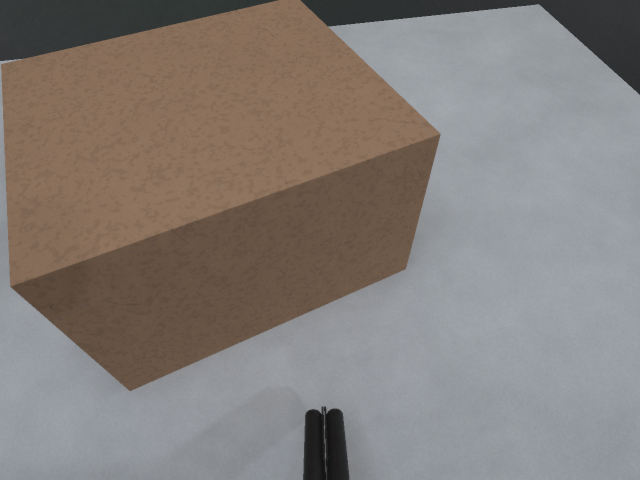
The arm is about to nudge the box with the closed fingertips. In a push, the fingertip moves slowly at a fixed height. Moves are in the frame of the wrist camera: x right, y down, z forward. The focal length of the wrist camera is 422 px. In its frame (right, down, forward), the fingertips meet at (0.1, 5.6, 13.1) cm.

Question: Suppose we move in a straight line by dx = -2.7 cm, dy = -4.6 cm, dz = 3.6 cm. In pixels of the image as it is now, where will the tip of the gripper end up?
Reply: (255, 263)

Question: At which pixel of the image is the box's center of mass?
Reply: (220, 175)

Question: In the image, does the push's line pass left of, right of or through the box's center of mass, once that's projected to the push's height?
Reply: Through it

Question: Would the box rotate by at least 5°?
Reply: No.

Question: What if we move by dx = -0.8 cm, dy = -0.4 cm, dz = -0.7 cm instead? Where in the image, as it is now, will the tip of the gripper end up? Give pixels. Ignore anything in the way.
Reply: (298, 417)
